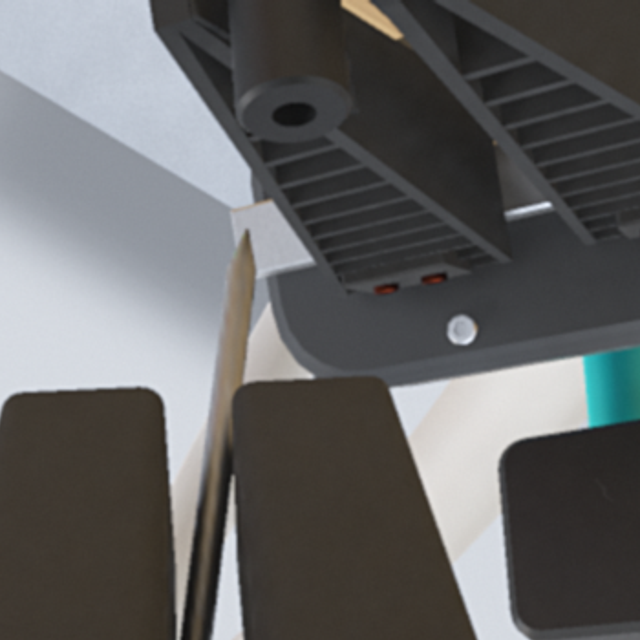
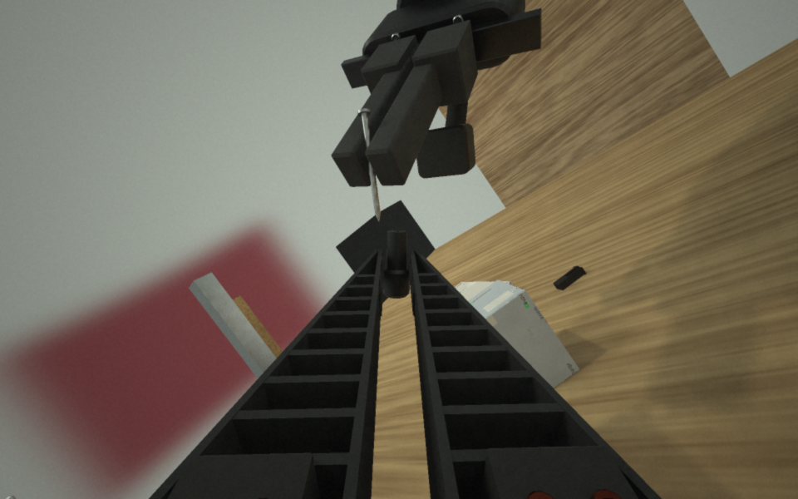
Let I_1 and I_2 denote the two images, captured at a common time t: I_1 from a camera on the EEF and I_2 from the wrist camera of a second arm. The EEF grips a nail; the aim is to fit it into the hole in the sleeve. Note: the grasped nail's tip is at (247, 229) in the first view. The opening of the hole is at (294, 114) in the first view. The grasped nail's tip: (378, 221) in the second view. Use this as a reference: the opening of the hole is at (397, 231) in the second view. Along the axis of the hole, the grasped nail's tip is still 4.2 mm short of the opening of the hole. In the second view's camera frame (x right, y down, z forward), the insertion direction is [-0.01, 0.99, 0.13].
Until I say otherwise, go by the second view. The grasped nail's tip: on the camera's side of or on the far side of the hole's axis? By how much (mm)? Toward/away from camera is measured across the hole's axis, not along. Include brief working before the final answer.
The second view: tip at (378, 221), hole at (397, 231)
The first view: tip at (247, 229), hole at (294, 114)
Let g be the gap along the axis, d the offset away from the second view's camera, and s the offset to the right in the second view
s ≈ -7.3 mm
In the second view it looks 3.7 mm out along the axis: 1.0 g + 0.07 d = 3.7
In the first view it looks 8.0 mm out along the axis: 0.85 g - 0.48 d - 0.2 s = 8.0
Solving: g = 4.1 mm, d = -6.3 mm
Answer: 6.3 mm to the camera's side
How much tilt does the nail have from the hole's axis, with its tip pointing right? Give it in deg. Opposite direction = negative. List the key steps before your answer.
Tip at (378, 221)
30 mm back along its center line: (368, 144)
If it were straight, that would be at (379, 141)
The difference has a component of 11.1 px left
At about 2.61 px/mm, that's 11.1 / 2.61 = 4.3 mm
Its tail end leans asin(4.3 / 30) = 8° that way, so its tip points right
Answer: 8
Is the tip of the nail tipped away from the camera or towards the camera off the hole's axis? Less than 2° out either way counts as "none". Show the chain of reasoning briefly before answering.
Tip at (378, 221)
30 mm back along its center line: (368, 144)
If it were straight, that would be at (379, 141)
The difference has a component of 1.8 px away from the camera
At about 0.56 px/mm, that's 1.8 / 0.56 = 3.2 mm
Its tail end leans asin(3.2 / 30) = 6° that way, so its tip points towards the camera
Answer: Towards
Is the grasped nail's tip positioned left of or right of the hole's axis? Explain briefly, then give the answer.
Tip at (378, 221), hole at (397, 231)
Gap along the axis ≈ 4.2 mm
Pushed straight in, it lands at (378, 232)
Its miss has a component of 18.2 px left
Scale that way ≈ 2.48 px/mm
Offset = 18.2 / 2.48 = 7.3 mm
Answer: Left
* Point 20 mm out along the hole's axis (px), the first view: (317, 386)
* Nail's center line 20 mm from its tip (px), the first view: (215, 481)
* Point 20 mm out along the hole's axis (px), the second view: (397, 181)
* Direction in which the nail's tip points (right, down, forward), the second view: [0.13, 0.99, 0.03]
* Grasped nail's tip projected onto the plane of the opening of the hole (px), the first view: (243, 180)
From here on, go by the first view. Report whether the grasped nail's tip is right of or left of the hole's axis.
Left
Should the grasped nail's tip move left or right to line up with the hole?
Right
